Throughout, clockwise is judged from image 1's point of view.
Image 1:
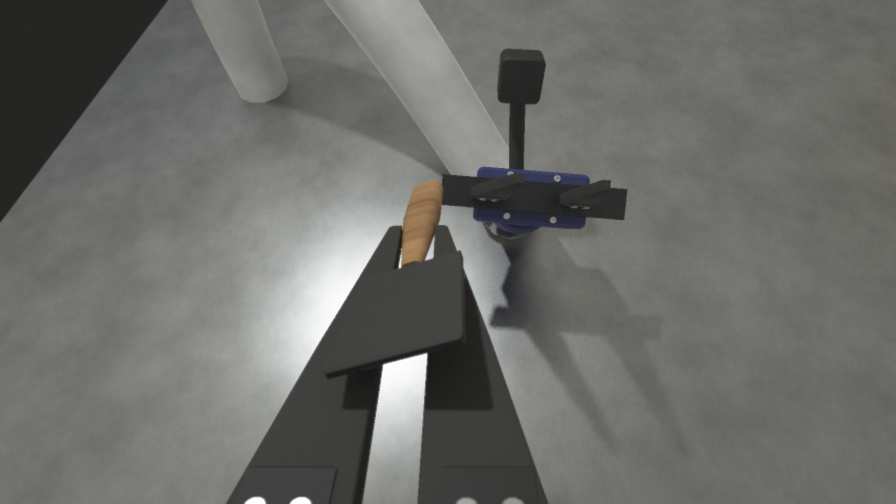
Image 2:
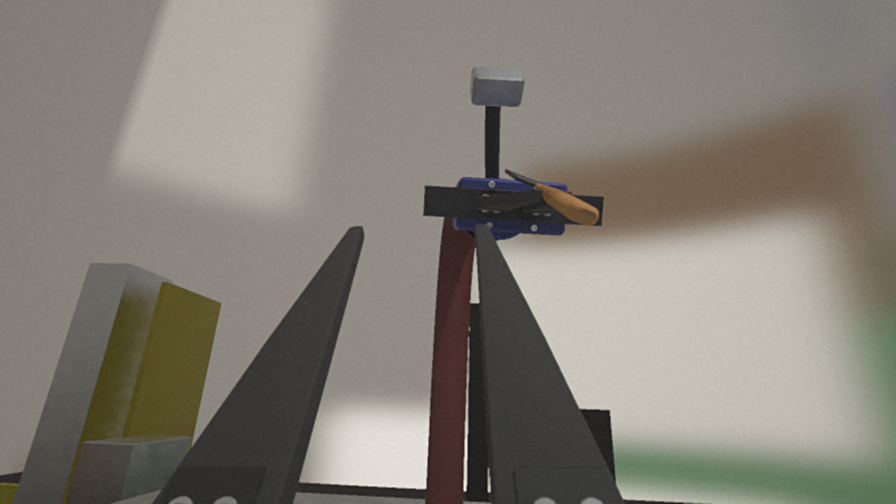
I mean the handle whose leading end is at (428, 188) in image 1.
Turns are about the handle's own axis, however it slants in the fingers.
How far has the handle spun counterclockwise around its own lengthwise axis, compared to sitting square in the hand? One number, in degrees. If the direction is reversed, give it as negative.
17

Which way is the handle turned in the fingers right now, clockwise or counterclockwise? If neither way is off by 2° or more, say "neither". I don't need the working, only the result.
counterclockwise

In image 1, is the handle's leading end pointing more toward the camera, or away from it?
away
